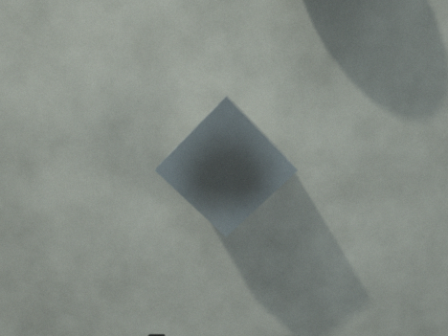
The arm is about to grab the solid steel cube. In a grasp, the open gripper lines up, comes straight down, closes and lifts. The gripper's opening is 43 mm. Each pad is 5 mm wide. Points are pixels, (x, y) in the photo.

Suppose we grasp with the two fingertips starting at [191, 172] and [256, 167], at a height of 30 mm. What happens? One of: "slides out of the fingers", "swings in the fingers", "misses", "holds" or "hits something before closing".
hits something before closing
